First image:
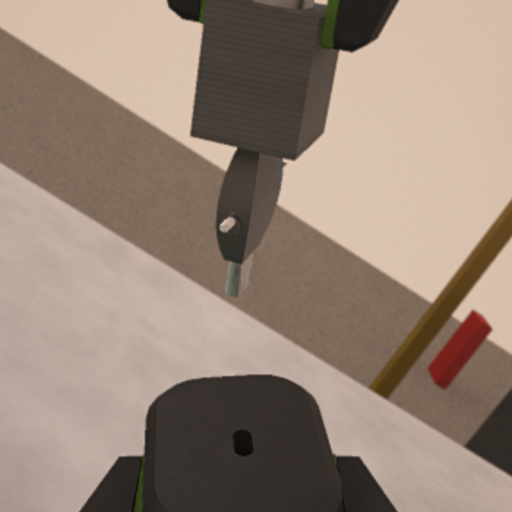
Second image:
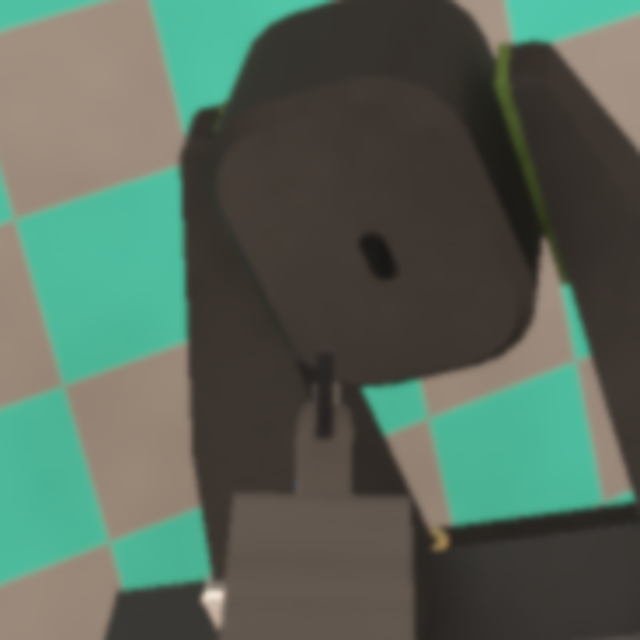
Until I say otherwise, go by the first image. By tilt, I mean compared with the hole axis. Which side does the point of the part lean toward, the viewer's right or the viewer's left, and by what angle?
The viewer's left, 8.7°
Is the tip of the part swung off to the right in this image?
No.
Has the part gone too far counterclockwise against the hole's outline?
No
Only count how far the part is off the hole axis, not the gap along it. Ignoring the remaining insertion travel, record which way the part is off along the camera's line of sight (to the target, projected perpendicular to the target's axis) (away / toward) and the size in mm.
Away, 2 mm
